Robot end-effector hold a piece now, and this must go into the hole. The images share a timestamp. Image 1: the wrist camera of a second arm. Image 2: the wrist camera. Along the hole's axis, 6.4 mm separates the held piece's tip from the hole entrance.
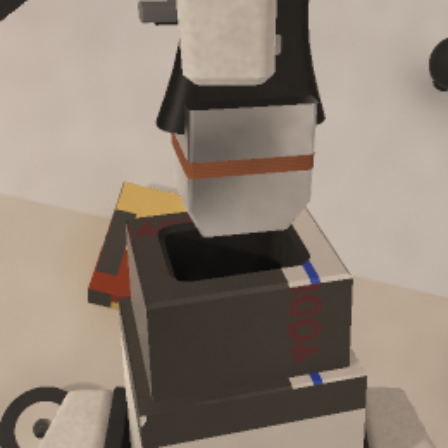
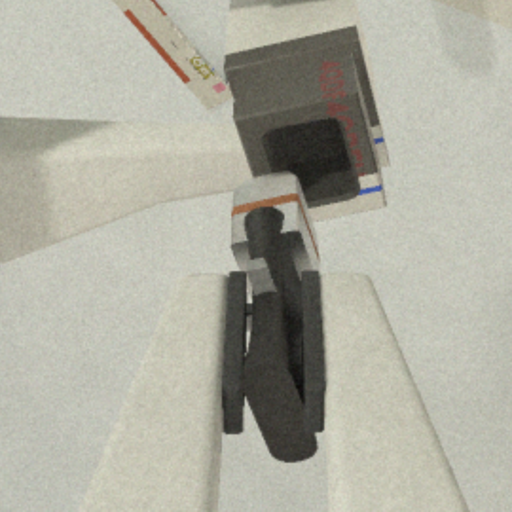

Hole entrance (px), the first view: (231, 244)
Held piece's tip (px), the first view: (238, 217)
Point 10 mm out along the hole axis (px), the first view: (230, 162)
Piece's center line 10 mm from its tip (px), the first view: (241, 126)
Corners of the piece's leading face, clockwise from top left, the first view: (189, 206), (270, 199), (289, 229), (202, 237)
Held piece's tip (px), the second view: (275, 198)
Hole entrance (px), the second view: (312, 165)
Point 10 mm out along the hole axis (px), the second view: (315, 209)
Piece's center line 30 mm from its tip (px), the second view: (279, 379)
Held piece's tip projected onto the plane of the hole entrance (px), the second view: (275, 170)
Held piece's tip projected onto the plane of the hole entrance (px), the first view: (239, 271)
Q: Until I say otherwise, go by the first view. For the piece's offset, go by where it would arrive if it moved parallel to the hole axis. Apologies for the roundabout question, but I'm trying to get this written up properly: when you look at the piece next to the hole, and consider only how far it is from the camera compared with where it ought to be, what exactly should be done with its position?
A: Move it farther from the camera
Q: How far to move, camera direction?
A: 5 mm away from the camera.
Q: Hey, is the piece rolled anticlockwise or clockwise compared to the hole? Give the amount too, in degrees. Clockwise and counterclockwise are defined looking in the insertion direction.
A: Anticlockwise, 1°
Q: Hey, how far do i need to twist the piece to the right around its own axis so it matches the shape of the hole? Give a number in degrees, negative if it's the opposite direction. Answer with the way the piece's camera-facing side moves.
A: -1
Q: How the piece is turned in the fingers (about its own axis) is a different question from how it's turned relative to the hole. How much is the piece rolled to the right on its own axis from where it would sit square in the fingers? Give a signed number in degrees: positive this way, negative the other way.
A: 15
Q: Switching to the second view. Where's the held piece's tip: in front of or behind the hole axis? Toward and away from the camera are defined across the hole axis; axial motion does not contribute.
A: Behind
